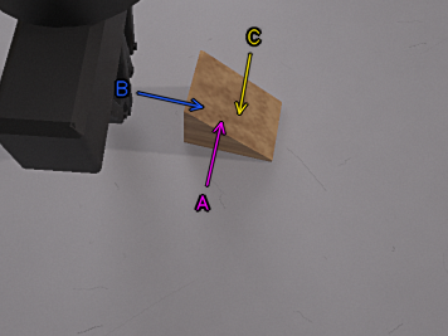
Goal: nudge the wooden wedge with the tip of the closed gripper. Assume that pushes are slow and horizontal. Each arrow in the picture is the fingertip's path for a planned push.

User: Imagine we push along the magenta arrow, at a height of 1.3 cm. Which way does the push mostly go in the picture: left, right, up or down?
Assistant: up

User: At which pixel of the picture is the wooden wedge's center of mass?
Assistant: (223, 109)

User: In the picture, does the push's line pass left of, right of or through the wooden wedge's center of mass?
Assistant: Through it

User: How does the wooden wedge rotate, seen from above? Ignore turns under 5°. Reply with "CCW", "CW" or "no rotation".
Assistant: no rotation
